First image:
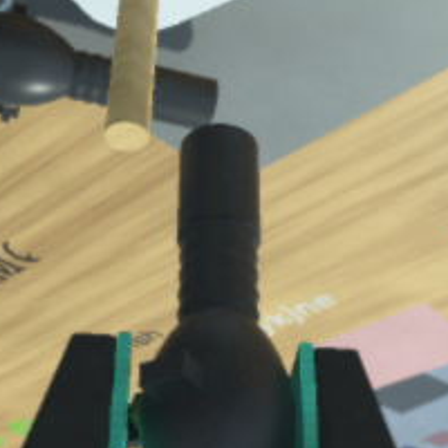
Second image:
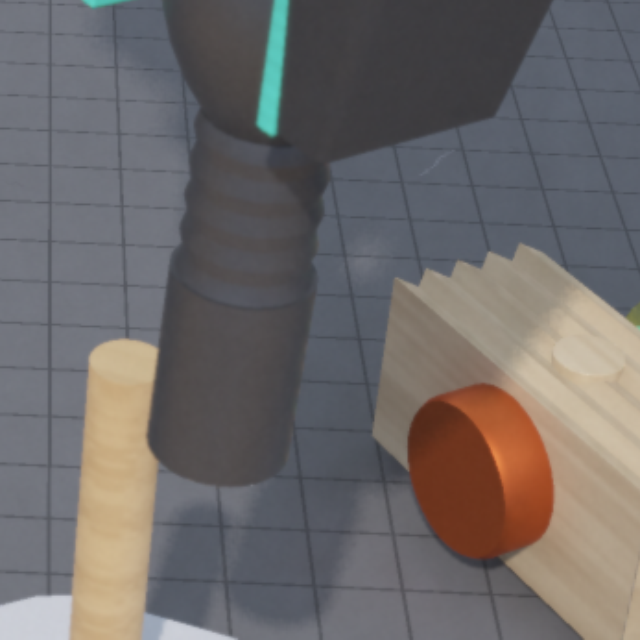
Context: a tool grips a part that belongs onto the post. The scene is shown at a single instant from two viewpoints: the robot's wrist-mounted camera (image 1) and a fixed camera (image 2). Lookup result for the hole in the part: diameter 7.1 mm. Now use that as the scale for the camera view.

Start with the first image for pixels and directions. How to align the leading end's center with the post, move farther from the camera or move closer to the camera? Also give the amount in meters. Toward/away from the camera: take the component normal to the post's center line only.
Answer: 0.0012 m closer
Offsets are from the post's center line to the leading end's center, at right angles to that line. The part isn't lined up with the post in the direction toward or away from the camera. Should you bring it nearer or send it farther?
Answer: Nearer
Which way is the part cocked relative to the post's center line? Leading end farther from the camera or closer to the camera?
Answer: farther
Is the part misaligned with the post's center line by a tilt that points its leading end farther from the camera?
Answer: yes
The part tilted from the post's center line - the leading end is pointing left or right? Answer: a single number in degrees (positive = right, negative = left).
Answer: 0
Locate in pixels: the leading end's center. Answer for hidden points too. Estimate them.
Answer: (219, 149)
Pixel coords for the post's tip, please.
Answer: (126, 137)
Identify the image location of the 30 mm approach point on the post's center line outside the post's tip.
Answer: (110, 317)
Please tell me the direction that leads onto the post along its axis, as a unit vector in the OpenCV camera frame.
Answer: [0.04, -0.81, 0.58]
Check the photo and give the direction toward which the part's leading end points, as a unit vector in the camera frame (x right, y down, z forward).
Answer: [0.03, -0.79, 0.62]
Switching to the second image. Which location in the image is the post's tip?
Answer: (128, 361)
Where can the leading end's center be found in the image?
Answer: (216, 446)
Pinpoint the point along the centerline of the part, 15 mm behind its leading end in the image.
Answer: (241, 288)
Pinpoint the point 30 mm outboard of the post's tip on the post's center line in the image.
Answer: (154, 45)
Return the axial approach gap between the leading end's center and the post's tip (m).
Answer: 0.0003
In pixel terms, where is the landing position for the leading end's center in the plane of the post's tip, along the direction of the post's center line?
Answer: (216, 450)
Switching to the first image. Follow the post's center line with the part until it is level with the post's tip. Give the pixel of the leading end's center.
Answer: (219, 147)
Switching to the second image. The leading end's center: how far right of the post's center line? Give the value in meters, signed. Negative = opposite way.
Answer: 0.0078
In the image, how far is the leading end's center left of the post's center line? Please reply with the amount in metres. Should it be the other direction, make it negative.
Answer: -0.0078
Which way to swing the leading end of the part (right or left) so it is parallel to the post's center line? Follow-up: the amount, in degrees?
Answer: 2 degrees right
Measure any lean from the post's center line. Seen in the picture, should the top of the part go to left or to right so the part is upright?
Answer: left
